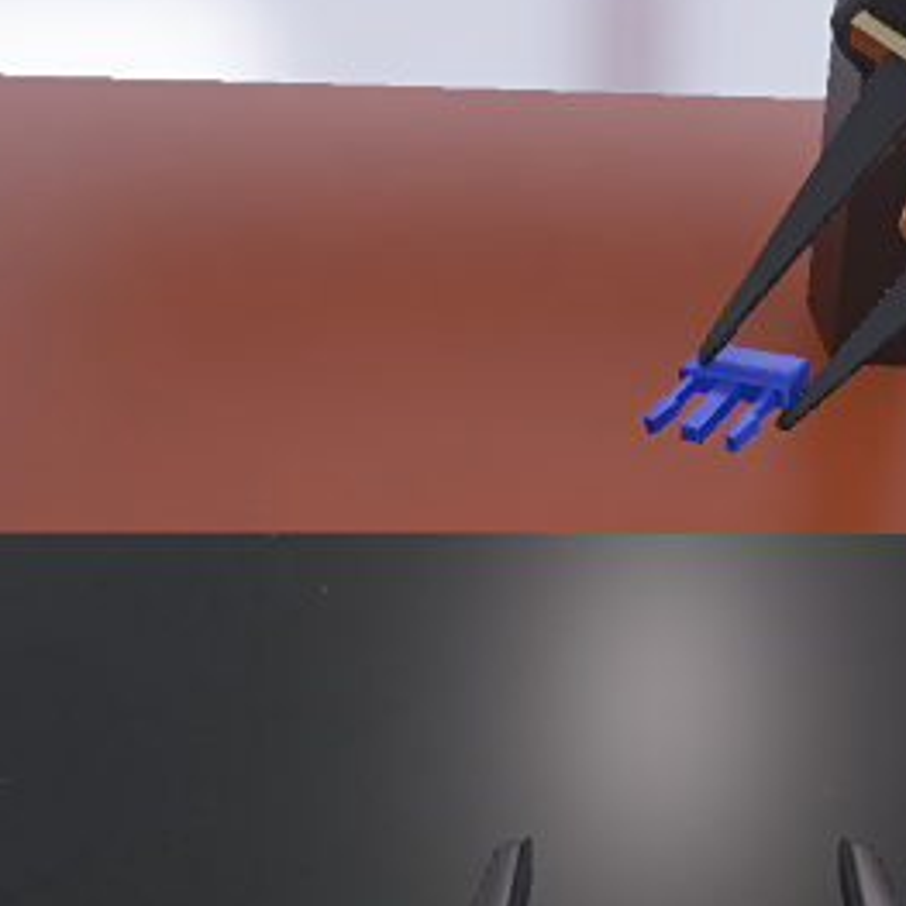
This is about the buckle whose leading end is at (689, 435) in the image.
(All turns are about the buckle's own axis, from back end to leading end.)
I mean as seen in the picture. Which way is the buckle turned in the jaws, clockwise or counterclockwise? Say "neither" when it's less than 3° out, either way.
counterclockwise
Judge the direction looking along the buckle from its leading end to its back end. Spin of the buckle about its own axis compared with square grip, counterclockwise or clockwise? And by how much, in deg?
counterclockwise, 29°
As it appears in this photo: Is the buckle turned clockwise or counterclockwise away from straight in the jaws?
counterclockwise
